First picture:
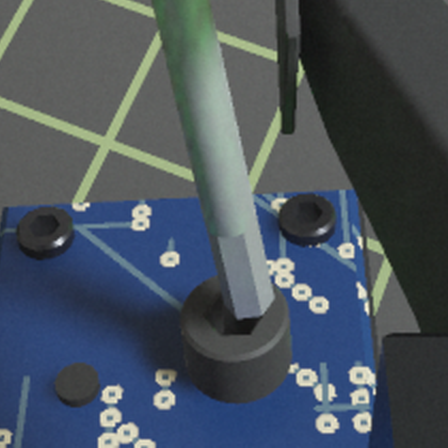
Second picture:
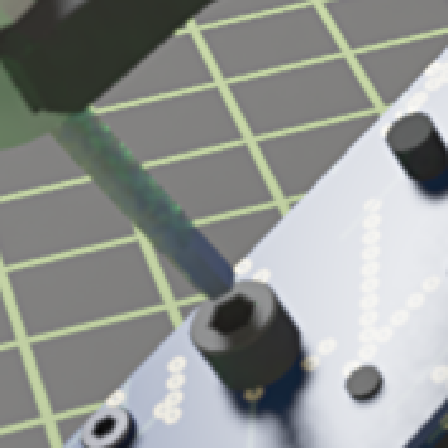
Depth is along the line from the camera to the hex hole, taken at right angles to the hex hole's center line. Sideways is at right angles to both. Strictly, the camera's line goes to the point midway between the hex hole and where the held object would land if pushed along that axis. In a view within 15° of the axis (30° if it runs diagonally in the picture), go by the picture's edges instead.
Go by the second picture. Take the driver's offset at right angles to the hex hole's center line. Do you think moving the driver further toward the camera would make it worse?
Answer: No
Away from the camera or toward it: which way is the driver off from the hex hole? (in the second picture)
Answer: away
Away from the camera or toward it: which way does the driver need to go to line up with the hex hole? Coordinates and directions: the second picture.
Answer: toward
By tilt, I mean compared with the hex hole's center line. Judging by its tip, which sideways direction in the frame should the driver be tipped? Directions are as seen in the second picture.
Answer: Left
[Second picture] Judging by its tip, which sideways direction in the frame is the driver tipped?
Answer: Right
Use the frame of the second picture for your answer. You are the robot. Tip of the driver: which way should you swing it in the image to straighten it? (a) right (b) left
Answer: b
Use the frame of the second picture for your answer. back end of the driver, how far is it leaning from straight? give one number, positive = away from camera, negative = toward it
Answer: -8°
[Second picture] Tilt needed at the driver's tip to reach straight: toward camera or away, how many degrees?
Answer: Toward, 8°
